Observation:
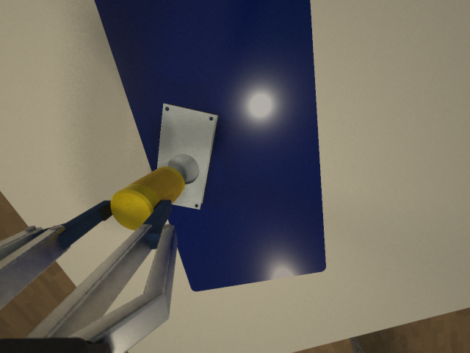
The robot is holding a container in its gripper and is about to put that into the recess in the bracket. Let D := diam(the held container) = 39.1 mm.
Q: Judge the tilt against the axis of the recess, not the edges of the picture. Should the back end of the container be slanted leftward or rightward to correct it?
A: It should be slanted rightward.

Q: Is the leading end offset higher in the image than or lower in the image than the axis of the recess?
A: Lower

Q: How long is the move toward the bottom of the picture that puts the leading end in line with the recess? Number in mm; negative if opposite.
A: -5.1
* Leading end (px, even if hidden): (169,182)
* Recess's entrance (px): (183,169)
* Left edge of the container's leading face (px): (155,181)
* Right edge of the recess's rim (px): (199,169)
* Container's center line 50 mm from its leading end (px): (143,202)
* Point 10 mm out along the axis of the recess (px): (181,171)

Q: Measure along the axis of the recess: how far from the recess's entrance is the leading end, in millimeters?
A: Can't tell exactly from this far: roughly 30 to 57 mm. A closer look would settle it.
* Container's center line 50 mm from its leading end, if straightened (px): (151,199)
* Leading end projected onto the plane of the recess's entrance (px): (178,173)
